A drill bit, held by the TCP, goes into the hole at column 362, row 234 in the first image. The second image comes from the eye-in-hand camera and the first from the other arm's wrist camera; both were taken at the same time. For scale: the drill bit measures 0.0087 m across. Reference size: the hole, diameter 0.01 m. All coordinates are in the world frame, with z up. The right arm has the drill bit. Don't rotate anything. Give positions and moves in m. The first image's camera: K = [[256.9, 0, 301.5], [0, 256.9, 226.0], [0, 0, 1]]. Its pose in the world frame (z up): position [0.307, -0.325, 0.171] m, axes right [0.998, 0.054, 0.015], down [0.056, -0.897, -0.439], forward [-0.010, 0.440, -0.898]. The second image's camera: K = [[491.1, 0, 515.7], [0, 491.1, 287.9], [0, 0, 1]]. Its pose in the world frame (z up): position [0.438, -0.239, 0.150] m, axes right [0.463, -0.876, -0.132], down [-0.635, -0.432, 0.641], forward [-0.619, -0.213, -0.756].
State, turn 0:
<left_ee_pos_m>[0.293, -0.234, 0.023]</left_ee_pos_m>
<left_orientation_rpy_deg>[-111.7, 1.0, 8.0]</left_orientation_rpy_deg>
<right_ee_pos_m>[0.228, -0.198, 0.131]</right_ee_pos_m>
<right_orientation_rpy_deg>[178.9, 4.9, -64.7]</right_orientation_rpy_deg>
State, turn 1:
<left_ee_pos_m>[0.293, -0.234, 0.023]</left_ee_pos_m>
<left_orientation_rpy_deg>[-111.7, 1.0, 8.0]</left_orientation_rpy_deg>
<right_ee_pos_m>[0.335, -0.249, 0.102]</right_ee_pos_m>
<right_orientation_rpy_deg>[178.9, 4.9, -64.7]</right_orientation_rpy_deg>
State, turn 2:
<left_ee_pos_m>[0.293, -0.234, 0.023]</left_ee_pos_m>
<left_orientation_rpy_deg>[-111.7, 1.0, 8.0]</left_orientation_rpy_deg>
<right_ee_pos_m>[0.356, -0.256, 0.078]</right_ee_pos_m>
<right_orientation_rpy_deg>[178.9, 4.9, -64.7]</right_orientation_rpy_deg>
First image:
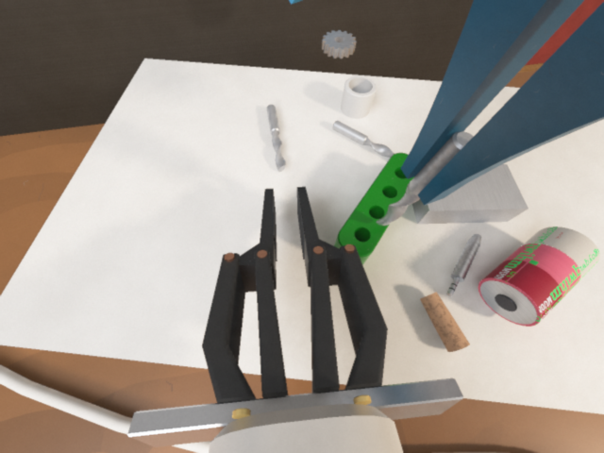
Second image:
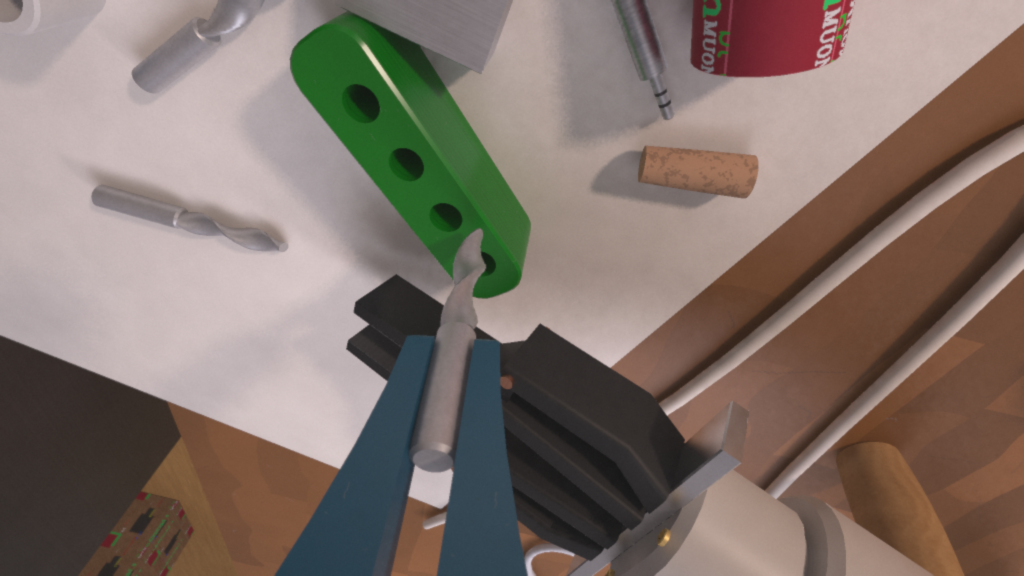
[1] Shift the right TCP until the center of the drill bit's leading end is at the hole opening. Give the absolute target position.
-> [0.345, -0.262, 0.072]

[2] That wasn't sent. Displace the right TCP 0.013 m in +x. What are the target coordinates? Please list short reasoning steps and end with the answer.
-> Now at [0.356, -0.256, 0.078]
Move by [0.013, 0.000, 0.000]
x: 0.356 + 0.013 = 0.369
y: -0.256 + 0.000 = -0.256
z: 0.078 + 0.000 = 0.078
Final answer: [0.369, -0.256, 0.078]

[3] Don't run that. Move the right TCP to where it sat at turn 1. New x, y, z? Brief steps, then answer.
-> Now at [0.356, -0.256, 0.078]
Move by [-0.021, 0.007, 0.024]
x: 0.356 - 0.021 = 0.335
y: -0.256 + 0.007 = -0.249
z: 0.078 + 0.024 = 0.102
Final answer: [0.335, -0.249, 0.102]
